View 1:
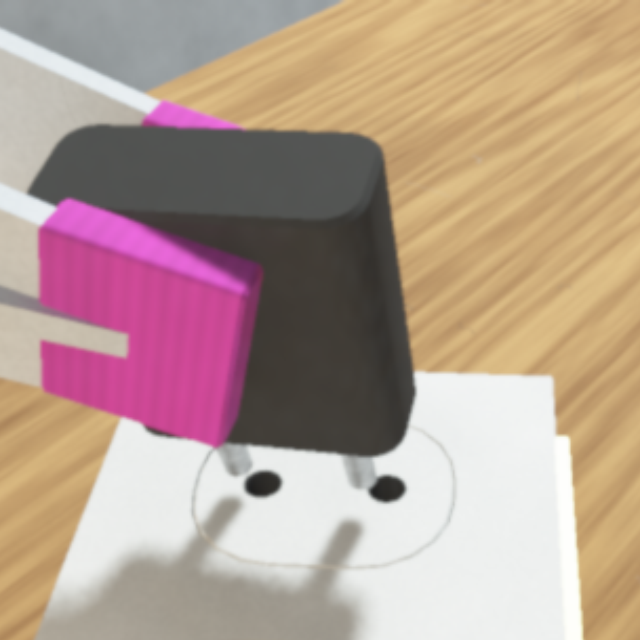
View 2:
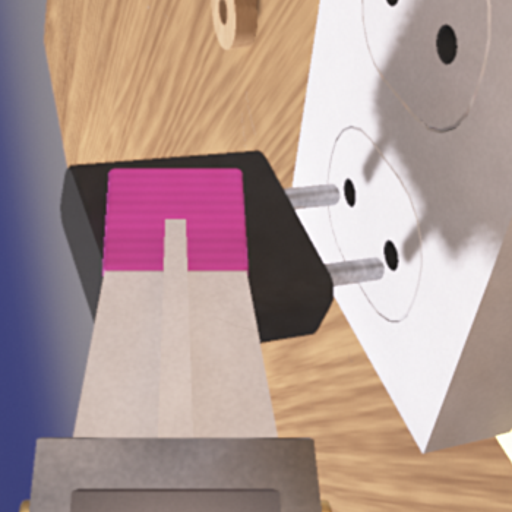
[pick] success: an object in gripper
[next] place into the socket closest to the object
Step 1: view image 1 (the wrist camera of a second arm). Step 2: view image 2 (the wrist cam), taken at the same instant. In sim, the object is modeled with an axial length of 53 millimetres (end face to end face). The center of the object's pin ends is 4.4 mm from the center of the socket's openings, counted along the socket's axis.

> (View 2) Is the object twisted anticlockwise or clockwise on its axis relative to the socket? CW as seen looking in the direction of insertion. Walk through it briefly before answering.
Across its tip, its midline runs from (331, 186) to (384, 277)
Matched to the socket, that would run from (328, 192) to (387, 271)
So it's rolled about 8° clockwise
So: Clockwise

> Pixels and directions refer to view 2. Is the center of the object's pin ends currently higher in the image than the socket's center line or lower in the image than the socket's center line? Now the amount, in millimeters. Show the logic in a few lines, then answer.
Tip at (356, 230), socket at (369, 222)
Gap along the axis ≈ 4.4 mm
Pushed straight in, it lands at (377, 226)
Its miss has a component of 4.8 px toward the bottom of the picture
Scale that way ≈ 5.19 px/mm
Offset = 4.8 / 5.19 = 0.9 mm
So: Lower, 0.9 mm

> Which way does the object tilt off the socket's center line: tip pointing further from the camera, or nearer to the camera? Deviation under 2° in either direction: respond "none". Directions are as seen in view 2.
Further

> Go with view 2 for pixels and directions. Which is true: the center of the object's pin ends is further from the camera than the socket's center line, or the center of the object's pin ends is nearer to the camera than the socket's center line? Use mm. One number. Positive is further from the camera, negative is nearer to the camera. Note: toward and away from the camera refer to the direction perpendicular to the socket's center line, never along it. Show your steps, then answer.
View 2: tip at (356, 230), socket at (369, 222)
View 1: tip at (300, 473), socket at (324, 486)
Let g be the gap along the axis, d the offset away from view 2's camera, and s the offset downward in view 2
s ≈ 0.9 mm
In view 2 it looks 2.6 mm out along the axis: 0.91 g + 0.42 d = 2.6
In view 1 it looks -3.3 mm across the axis (right is positive): 0.84 d - 0.55 s = -3.3
Solving: g = 4.4 mm, d = -3.3 mm
So: -3.3

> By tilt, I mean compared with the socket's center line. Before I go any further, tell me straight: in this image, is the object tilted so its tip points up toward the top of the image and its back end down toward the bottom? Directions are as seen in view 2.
No

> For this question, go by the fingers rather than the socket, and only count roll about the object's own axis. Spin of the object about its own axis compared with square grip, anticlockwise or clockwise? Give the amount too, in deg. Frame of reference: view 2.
Clockwise, 1°

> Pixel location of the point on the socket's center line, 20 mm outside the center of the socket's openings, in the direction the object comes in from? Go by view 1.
(313, 385)

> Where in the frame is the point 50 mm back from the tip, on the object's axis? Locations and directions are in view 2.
(104, 260)

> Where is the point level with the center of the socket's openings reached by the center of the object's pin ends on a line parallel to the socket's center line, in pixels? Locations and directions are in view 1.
(303, 493)

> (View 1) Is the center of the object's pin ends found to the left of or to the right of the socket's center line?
Left
